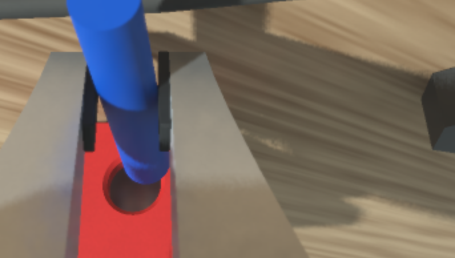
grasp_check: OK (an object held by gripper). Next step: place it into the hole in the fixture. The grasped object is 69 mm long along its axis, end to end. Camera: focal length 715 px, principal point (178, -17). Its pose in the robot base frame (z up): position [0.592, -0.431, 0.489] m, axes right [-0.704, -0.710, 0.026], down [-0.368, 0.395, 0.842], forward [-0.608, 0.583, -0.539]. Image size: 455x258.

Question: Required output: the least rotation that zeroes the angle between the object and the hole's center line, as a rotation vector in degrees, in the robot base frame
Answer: [0, 0, 0]

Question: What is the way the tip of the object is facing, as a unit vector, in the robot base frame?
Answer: [-0.75, 0.67, 0.00]

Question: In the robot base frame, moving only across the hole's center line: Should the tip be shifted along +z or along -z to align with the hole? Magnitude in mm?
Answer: -z, 1.6 mm

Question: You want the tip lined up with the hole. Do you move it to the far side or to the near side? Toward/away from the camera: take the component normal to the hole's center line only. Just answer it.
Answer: far side

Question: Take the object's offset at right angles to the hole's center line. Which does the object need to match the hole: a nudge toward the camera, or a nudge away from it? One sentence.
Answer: It needs a nudge away from the camera.

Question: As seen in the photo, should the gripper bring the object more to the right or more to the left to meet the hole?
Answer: It should bring it more to the left.

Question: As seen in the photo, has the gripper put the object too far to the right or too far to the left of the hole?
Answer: It has put it too far to the right.

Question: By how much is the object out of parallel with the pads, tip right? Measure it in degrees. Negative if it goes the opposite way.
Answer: 6

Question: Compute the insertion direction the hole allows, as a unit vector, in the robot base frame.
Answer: [-0.75, 0.67, 0.00]
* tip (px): (147, 160)
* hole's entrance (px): (133, 183)
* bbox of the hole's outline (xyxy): [106, 156, 160, 210]
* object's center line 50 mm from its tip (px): (120, 59)
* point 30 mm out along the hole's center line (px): (119, 140)
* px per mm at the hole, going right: 4.1
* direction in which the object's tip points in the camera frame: [0.05, 0.54, 0.84]
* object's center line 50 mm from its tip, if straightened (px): (120, 59)
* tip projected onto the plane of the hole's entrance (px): (154, 188)
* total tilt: 0 degrees
